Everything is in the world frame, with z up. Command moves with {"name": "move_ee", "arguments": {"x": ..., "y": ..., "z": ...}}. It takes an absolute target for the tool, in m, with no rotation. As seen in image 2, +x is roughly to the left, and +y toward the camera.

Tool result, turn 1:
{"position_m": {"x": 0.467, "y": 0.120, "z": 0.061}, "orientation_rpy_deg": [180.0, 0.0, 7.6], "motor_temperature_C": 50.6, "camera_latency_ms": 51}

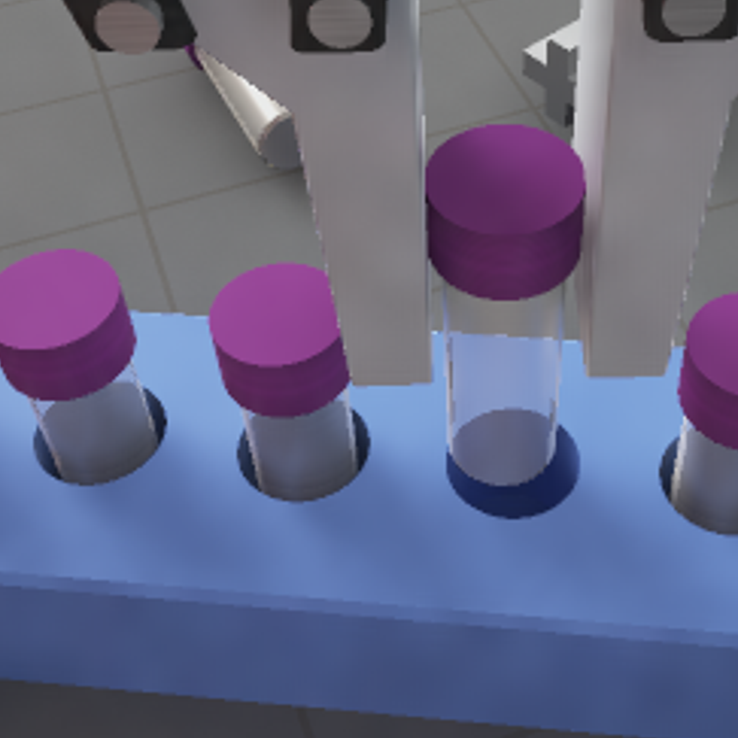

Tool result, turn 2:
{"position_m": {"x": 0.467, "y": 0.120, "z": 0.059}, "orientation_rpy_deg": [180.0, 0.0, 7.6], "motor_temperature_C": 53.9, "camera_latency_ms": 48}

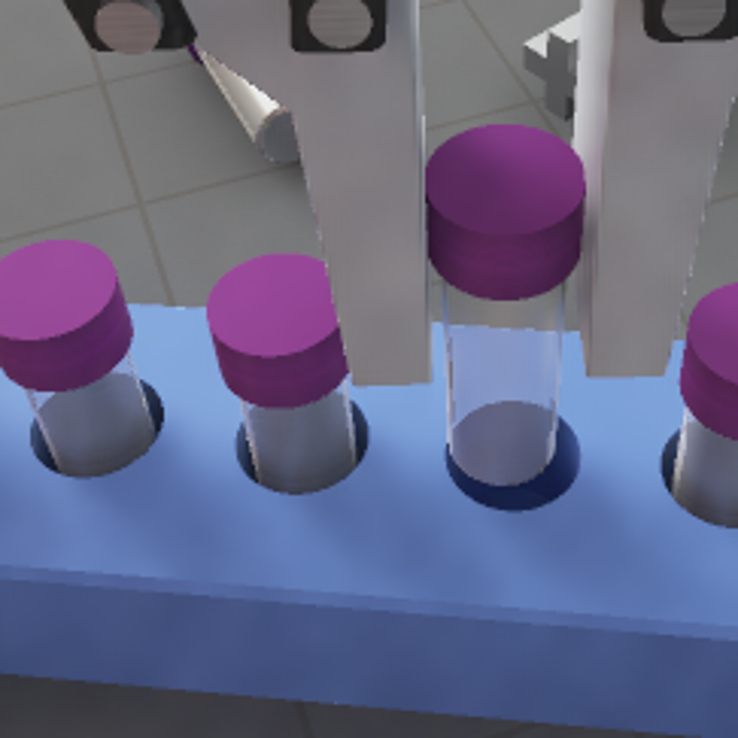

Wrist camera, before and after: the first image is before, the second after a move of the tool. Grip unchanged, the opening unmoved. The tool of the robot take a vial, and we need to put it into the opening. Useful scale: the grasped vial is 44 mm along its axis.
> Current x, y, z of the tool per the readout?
{"x": 0.467, "y": 0.120, "z": 0.059}

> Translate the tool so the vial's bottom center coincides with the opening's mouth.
{"name": "move_ee", "arguments": {"x": 0.466, "y": 0.120, "z": 0.057}}

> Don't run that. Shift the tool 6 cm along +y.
{"name": "move_ee", "arguments": {"x": 0.467, "y": 0.180, "z": 0.059}}
